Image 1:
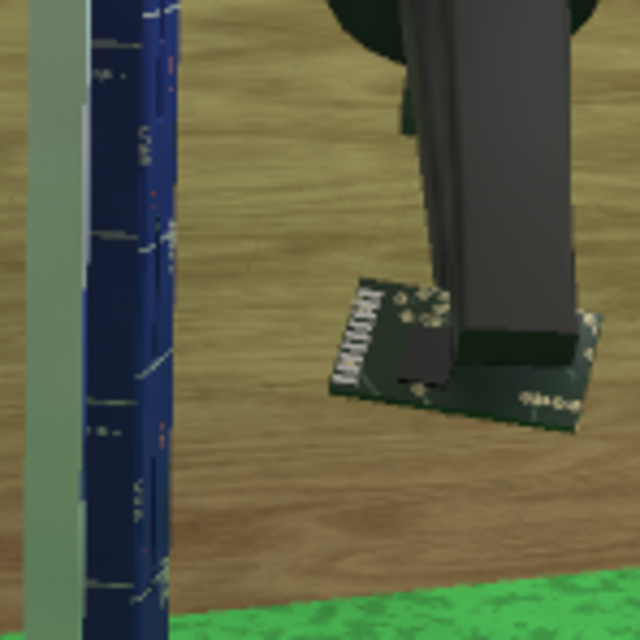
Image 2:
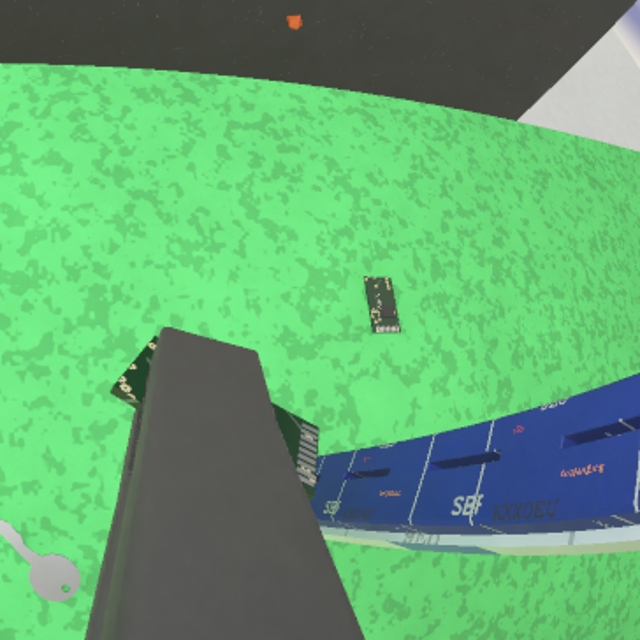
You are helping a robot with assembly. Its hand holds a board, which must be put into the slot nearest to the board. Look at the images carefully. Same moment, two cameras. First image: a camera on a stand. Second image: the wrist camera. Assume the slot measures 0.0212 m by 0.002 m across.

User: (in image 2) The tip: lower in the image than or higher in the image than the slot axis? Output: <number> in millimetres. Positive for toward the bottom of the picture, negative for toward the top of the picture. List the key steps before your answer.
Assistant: Tip at (315, 462), slot at (460, 461)
Gap along the axis ≈ 26.5 mm
Pushed straight in, it lands at (425, 508)
Its miss has a component of 56.7 px toward the bottom of the picture
Scale that way ≈ 5.15 px/mm
Offset = 56.7 / 5.15 = 11.0 mm
Answer: 11.0

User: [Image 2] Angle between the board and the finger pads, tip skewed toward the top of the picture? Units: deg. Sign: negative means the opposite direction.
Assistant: -9

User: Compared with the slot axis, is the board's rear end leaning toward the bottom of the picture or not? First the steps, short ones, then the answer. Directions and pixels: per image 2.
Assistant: Tip at (315, 462)
30 mm back along its center line: (168, 381)
If it were straight, that would be at (165, 388)
The difference has a component of 6.1 px toward the top of the picture
At about 5.76 px/mm, that's 6.1 / 5.76 = 1.1 mm
Its rear end leans asin(1.1 / 30) = 2° that way, so its tip points toward the bottom of the picture
Answer: no

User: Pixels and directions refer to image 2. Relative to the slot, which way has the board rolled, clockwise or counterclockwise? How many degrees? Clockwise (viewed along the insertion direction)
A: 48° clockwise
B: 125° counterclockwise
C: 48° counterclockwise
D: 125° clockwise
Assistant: A

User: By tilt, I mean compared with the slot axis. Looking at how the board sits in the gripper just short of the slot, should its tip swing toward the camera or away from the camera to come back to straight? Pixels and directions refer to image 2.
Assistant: Its tip should swing 6° away from the camera.

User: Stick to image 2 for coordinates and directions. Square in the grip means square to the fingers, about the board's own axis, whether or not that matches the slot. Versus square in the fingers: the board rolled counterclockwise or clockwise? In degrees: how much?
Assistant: 2° counterclockwise

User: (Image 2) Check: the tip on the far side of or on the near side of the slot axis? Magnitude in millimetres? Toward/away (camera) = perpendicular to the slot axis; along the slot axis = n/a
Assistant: 3.9 mm to the far side

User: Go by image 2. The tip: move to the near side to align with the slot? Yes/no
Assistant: yes

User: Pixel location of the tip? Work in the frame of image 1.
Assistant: (344, 335)

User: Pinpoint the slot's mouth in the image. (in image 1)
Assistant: (157, 289)

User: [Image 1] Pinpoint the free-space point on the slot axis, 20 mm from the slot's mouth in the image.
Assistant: (291, 296)

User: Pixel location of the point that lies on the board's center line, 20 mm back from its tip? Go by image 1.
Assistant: (475, 355)

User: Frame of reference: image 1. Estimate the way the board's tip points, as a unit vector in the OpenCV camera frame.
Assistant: [-0.97, -0.15, 0.20]

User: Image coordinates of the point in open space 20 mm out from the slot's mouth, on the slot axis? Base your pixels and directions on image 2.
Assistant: (381, 424)

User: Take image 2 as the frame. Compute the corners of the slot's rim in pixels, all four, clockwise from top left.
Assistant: (428, 462), (500, 449), (498, 460), (426, 471)

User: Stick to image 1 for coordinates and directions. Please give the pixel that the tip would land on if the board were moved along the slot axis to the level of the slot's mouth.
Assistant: (170, 324)
